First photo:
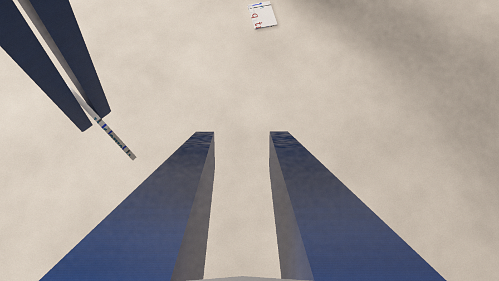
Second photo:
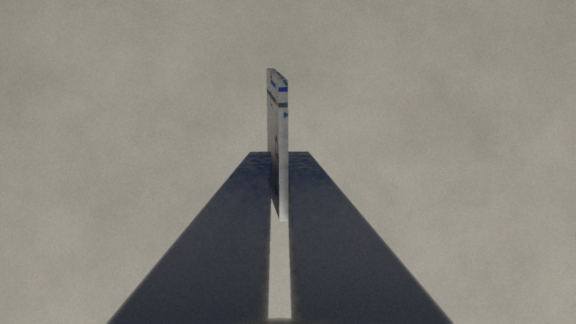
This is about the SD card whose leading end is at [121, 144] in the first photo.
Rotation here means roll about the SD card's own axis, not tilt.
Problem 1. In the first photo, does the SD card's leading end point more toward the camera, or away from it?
toward
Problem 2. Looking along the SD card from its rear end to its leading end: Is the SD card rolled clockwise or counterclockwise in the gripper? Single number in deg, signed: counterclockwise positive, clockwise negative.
-7
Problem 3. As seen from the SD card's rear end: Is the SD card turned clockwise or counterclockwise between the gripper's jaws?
clockwise
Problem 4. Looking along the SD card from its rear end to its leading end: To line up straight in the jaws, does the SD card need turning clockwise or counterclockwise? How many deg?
counterclockwise, 7°
